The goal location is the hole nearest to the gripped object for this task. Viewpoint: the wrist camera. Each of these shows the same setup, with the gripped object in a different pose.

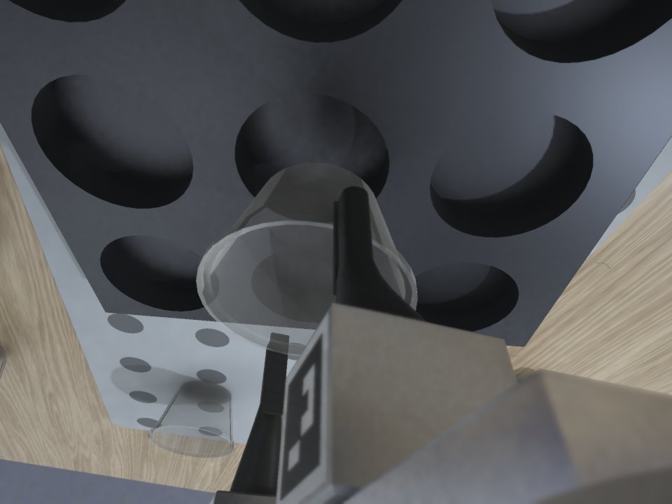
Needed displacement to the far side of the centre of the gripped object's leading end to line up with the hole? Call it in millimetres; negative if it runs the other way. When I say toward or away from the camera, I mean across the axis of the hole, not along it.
-4.1
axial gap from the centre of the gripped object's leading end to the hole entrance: 14.5 mm

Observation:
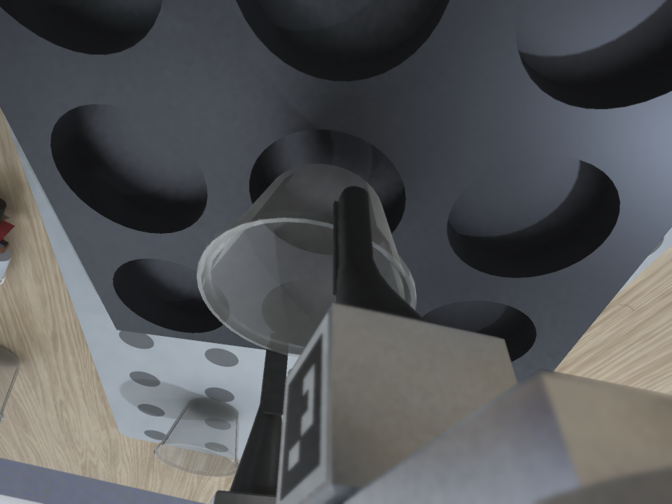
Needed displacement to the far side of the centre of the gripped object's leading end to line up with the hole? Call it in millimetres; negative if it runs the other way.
0.0
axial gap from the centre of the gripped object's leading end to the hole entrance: 6.0 mm

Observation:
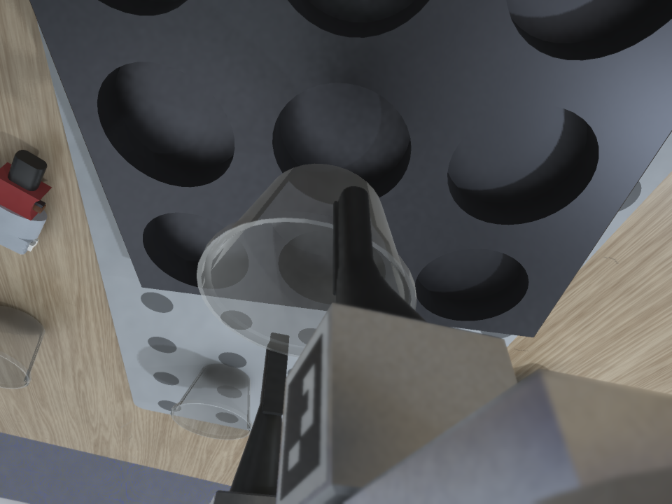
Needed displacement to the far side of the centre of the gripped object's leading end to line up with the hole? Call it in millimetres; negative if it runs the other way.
-1.5
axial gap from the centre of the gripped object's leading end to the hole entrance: 30.1 mm
